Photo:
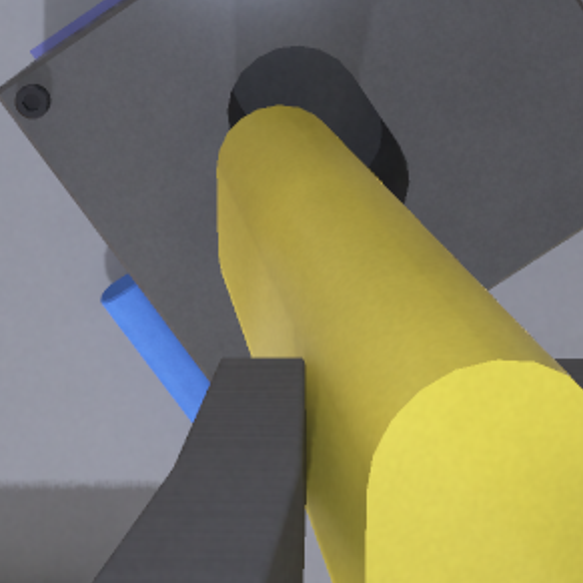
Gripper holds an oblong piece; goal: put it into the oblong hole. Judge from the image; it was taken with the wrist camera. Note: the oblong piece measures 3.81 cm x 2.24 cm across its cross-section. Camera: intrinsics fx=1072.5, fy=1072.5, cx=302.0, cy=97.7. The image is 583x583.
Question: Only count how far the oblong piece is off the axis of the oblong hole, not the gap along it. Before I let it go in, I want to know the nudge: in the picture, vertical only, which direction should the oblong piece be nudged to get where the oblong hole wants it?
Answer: Up
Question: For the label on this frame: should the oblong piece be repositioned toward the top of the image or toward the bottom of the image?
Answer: Top
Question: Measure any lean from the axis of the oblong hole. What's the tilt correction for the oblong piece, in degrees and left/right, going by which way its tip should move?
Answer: 9° right
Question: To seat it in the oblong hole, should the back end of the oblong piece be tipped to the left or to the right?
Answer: left
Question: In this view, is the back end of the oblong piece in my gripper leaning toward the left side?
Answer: No
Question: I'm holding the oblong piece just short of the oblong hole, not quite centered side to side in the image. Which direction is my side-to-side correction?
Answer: Rightward.
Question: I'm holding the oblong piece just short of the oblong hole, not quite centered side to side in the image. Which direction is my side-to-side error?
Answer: Leftward.
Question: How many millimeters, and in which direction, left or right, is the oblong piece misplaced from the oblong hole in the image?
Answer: 8 mm, left
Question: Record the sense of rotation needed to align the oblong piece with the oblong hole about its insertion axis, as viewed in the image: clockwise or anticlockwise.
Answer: anticlockwise
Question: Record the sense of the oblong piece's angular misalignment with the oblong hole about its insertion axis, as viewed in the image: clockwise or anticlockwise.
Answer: clockwise
